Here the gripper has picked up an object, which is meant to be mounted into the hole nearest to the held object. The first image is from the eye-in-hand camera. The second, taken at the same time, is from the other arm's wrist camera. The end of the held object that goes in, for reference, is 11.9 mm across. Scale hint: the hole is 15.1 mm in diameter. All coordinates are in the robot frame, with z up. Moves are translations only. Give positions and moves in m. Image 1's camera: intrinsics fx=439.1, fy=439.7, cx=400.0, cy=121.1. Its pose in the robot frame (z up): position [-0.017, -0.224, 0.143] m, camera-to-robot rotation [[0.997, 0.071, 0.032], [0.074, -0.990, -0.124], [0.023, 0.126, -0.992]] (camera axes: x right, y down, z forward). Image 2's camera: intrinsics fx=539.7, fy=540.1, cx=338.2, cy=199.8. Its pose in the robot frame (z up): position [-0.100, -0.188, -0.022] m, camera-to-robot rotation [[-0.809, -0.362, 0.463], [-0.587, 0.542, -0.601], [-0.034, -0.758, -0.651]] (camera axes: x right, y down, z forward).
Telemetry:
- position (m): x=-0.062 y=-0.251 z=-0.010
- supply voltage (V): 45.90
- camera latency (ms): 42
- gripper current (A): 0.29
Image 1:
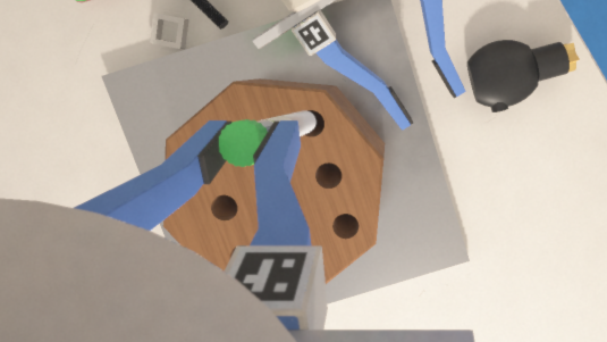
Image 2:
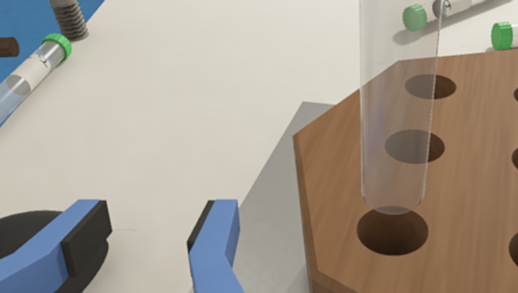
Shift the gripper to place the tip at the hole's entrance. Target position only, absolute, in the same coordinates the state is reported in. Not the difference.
x=-0.061 y=-0.254 z=-0.022
